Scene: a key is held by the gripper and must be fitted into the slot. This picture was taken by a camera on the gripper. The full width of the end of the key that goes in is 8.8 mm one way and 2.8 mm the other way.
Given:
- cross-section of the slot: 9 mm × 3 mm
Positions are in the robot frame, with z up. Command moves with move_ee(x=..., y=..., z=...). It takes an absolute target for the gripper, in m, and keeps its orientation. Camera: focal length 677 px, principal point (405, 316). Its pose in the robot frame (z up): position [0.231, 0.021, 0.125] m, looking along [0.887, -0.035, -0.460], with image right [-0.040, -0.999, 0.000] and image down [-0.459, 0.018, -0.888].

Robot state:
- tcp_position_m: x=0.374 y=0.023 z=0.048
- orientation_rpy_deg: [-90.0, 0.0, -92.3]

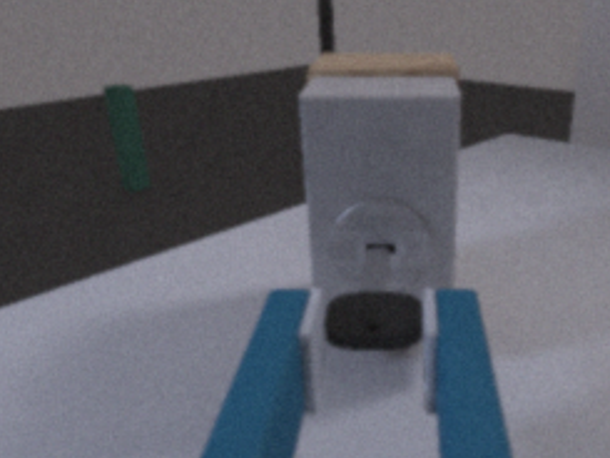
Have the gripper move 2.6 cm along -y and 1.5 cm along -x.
move_ee(x=0.359, y=-0.003, z=0.048)
